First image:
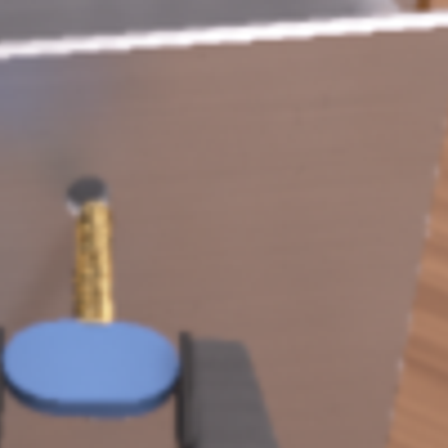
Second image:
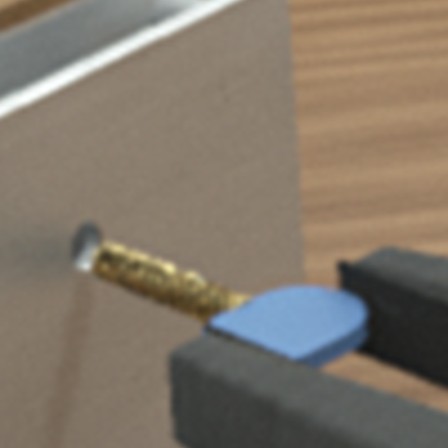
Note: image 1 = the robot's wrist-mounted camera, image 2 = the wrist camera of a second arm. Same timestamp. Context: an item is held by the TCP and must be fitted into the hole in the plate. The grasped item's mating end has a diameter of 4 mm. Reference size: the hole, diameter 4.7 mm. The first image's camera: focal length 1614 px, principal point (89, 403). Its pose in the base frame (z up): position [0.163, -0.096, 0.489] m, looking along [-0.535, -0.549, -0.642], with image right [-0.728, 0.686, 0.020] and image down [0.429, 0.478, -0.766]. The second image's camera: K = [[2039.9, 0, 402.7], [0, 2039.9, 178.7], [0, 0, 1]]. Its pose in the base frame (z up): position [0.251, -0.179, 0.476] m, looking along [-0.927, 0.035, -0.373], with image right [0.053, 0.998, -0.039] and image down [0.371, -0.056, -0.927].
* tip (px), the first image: (95, 216)
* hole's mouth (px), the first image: (87, 195)
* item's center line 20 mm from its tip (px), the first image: (91, 331)
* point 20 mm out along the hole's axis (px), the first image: (125, 302)
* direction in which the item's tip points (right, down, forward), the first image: [0.02, -0.66, 0.75]
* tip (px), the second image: (104, 260)
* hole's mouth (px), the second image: (86, 244)
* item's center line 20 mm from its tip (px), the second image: (241, 316)
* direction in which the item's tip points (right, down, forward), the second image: [-0.75, -0.25, 0.61]
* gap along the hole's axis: 2 mm
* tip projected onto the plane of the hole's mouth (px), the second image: (90, 257)
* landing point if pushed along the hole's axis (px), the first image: (92, 208)
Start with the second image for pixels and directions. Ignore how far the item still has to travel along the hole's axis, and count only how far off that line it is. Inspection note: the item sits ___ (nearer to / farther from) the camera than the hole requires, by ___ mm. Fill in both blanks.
Farther from, 1 mm
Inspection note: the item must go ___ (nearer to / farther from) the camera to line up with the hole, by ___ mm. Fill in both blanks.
Nearer to, 1 mm
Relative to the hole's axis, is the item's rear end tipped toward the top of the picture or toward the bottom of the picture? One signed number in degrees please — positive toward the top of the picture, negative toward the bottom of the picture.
-7
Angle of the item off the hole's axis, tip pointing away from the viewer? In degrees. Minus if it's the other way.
10
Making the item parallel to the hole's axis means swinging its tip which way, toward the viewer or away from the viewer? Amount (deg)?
10° toward
